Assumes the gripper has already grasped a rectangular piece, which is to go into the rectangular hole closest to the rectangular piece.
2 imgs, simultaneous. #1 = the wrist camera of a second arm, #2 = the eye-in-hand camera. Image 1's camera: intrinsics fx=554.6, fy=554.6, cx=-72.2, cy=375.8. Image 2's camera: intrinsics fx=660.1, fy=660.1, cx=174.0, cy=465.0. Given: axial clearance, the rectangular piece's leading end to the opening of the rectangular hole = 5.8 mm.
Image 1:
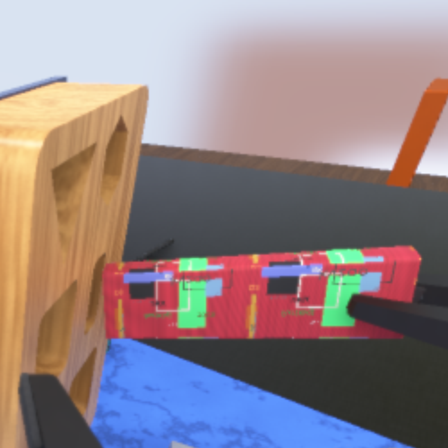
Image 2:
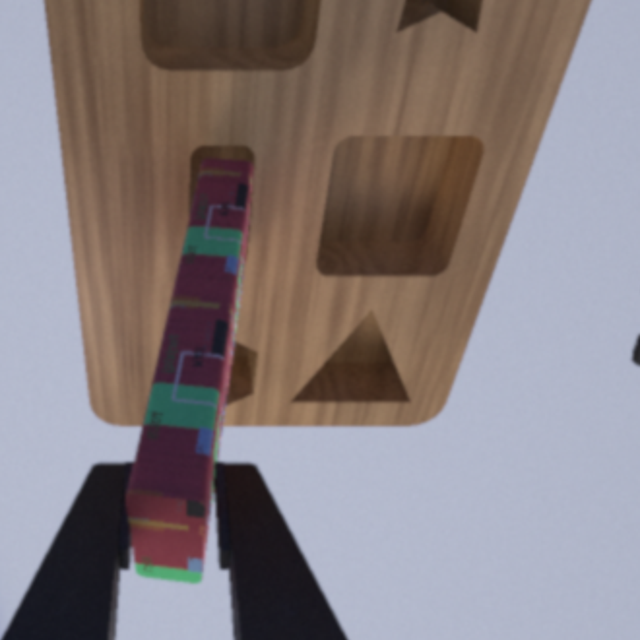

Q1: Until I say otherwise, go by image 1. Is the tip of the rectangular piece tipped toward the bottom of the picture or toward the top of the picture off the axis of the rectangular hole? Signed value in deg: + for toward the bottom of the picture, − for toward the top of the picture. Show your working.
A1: Tip at (106, 301)
50 mm back along its center line: (232, 297)
If it were straight, that would be at (227, 326)
The difference has a component of 28.9 px toward the top of the picture
At about 2.49 px/mm, that's 28.9 / 2.49 = 11.6 mm
Its back end leans asin(11.6 / 50) = 13° that way, so its tip points toward the bottom of the picture
So: +13

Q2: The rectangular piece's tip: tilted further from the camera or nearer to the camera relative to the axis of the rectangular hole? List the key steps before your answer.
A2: If it were straight, the rectangular piece would be seen about 79° from end-on
It's seen about 82° from end-on
Its back end leans 82 - 79 = 3° further from the camera, so its tip points nearer to the camera
So: Nearer

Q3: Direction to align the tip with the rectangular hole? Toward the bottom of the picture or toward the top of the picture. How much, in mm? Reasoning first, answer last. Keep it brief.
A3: Tip at (106, 301), rectangular hole at (94, 294)
Gap along the axis ≈ 5.8 mm
Pushed straight in, it lands at (93, 298)
Its miss has a component of 4.4 px toward the bottom of the picture
Scale that way ≈ 2.23 px/mm
Offset = 4.4 / 2.23 = 2.0 mm
So: Up, 2.0 mm
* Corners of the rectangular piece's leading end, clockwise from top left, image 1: (106, 261), (109, 326), (105, 340), (102, 273)
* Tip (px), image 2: (224, 213)
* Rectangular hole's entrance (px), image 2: (220, 211)
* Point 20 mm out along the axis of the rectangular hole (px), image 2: (223, 242)
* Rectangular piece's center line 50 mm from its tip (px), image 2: (203, 336)
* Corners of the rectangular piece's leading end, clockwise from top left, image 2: (201, 157), (254, 160), (245, 263), (199, 259)
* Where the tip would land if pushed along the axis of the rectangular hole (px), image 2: (223, 205)

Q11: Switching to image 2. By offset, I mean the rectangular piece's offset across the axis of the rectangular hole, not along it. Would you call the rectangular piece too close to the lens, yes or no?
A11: Yes

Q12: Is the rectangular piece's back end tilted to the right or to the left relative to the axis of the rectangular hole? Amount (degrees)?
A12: Left, 10 degrees
